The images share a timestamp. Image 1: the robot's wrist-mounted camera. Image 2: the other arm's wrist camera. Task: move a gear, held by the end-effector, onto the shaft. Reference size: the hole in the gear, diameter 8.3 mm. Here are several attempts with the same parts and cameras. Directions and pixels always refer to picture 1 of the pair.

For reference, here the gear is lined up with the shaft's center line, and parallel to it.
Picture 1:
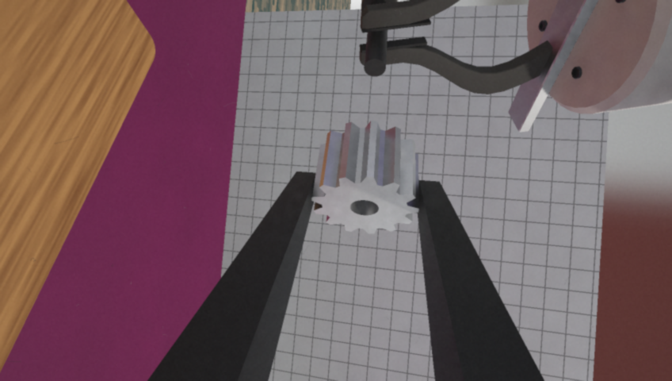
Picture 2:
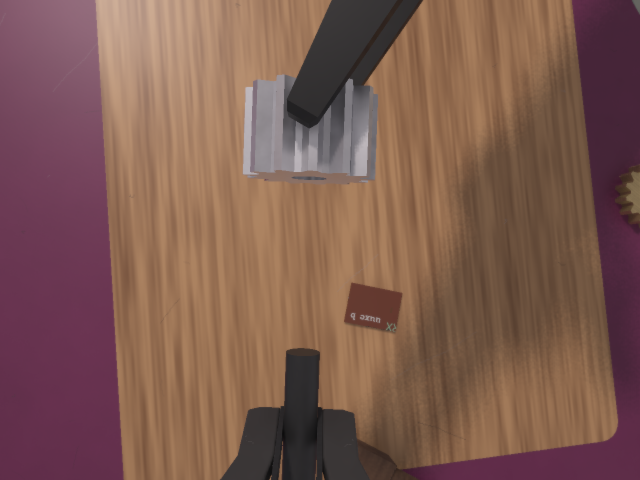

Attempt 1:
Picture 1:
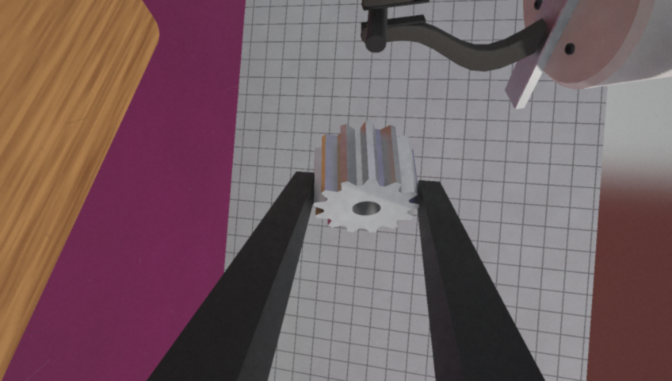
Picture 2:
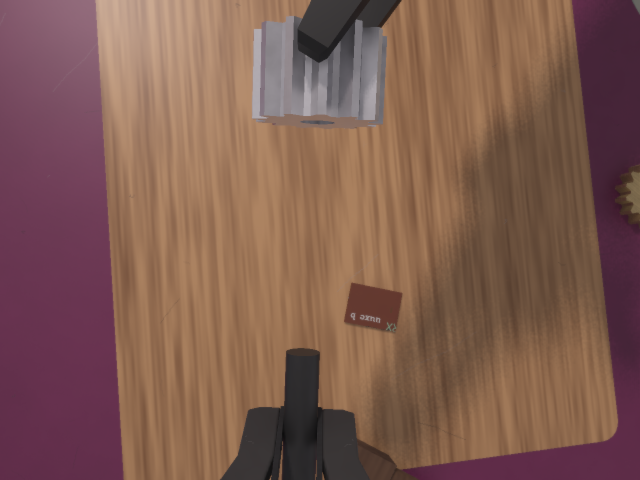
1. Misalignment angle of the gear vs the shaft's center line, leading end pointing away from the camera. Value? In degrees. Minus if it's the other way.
0

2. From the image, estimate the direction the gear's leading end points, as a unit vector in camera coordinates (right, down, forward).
[0.00, -0.84, 0.54]

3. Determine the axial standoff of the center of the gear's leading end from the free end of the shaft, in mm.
54 mm

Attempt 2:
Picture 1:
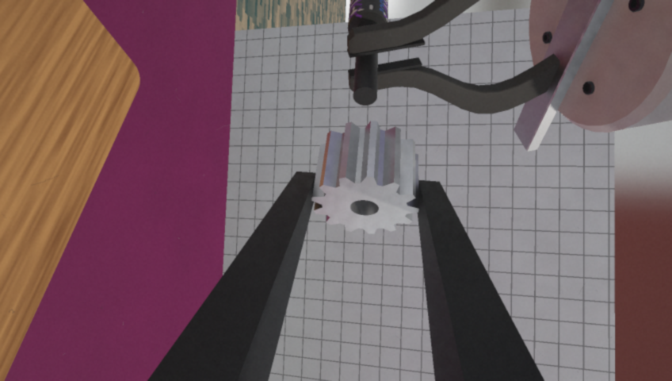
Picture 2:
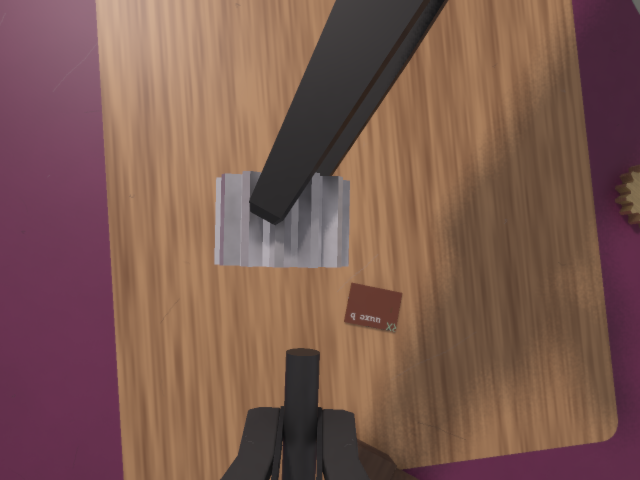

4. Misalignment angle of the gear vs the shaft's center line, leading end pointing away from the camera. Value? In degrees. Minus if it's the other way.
-1

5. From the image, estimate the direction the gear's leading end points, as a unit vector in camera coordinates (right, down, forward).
[0.11, -0.83, 0.55]

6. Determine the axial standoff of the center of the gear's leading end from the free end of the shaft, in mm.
20 mm
